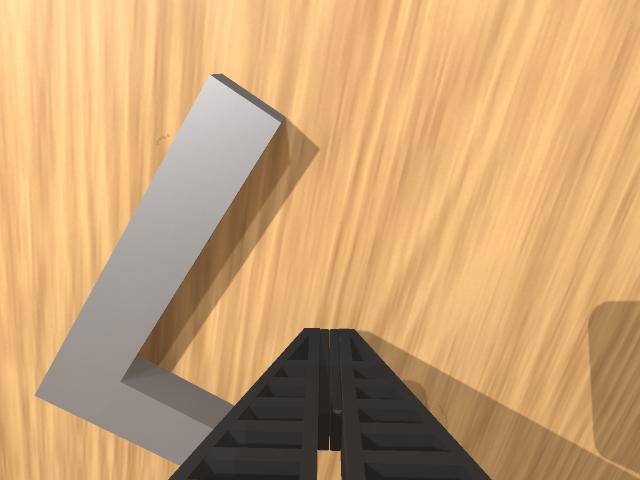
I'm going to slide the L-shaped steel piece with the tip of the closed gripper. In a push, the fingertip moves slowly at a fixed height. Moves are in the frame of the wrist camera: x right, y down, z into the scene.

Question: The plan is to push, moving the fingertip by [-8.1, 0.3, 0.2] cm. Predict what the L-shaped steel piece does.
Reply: It slides, and turns clockwise by about 30° (seen from above).
